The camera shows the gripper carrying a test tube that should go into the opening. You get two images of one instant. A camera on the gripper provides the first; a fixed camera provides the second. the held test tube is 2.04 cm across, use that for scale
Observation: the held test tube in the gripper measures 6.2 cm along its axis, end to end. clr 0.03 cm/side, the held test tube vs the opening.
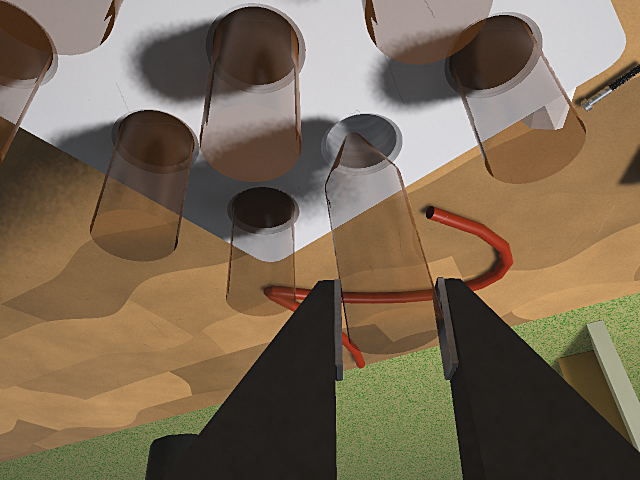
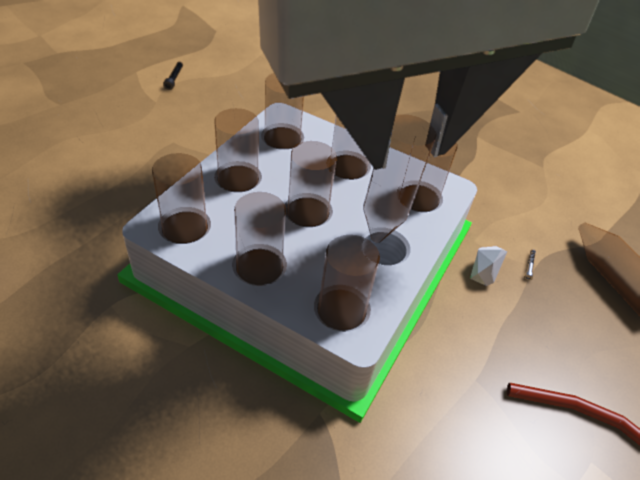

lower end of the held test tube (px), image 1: (352, 139)
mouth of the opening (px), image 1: (361, 146)
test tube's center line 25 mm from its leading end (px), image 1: (367, 203)
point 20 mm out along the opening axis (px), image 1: (369, 196)
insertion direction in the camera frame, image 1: [-0.05, -0.79, 0.61]
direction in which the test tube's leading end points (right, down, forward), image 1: [-0.11, -0.78, 0.62]
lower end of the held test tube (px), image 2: (376, 239)
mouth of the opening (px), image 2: (385, 246)
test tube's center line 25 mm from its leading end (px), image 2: (388, 199)
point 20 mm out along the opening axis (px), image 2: (392, 215)
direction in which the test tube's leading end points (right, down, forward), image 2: [-0.14, 0.69, 0.71]
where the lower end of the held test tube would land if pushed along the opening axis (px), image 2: (376, 241)
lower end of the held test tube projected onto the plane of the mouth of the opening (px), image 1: (352, 136)

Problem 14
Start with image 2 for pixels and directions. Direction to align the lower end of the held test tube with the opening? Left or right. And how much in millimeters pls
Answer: 4.6 mm right

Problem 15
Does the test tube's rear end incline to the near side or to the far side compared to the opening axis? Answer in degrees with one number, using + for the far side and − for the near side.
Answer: 2

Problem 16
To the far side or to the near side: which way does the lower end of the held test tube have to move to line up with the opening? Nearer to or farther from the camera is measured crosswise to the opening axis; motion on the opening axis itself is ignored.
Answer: near side

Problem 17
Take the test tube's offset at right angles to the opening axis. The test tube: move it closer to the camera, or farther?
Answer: Closer

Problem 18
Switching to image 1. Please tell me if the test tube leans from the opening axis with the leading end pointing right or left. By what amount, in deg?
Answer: 4 deg left

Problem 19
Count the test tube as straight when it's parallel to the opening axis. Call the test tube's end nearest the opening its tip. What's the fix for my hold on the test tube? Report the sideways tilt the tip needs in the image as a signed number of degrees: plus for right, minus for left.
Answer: 4°
